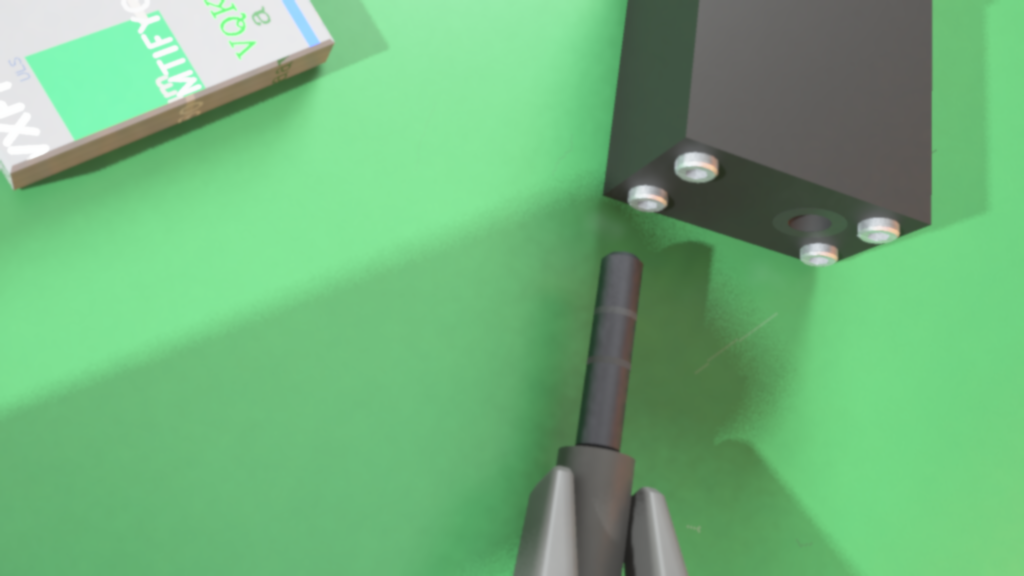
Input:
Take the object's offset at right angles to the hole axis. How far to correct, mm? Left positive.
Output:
-28.0 mm
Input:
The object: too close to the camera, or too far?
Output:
Too close
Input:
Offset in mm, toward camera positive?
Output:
15.4 mm
